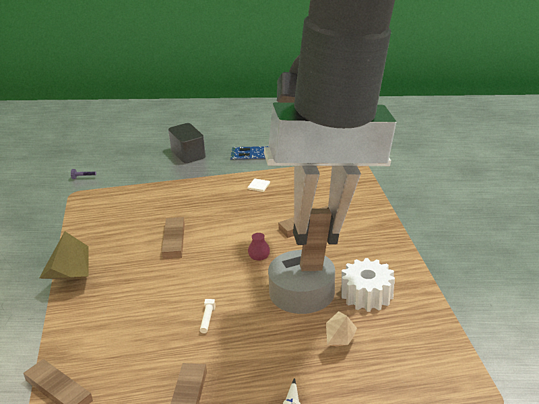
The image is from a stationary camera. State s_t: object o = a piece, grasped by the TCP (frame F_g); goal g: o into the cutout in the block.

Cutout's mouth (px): [294, 261]
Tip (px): [310, 267]
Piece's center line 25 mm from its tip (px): [314, 245]
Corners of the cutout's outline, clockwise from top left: [281, 261], [303, 255], [308, 262], [286, 268]
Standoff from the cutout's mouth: 2.8 mm
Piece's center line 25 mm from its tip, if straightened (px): [310, 245]
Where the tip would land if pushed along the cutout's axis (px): [311, 270]

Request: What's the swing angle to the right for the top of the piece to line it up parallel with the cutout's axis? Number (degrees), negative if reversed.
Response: -7

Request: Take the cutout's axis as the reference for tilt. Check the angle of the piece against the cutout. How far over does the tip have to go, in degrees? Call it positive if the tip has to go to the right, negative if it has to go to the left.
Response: +7°

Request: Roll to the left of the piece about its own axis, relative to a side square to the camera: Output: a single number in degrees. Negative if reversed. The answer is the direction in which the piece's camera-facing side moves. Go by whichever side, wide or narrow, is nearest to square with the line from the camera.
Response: -17

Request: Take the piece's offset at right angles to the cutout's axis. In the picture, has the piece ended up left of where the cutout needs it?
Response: No

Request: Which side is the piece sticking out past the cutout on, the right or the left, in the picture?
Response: right

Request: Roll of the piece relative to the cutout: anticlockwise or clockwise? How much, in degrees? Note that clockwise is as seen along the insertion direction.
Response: Clockwise, 12°

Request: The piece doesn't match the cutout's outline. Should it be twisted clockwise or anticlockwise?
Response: anticlockwise

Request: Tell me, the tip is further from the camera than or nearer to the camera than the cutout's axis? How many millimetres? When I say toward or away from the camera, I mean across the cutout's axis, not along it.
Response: Nearer, 13.0 mm

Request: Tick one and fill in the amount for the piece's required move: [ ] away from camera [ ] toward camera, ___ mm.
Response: Away from camera, 13.0 mm
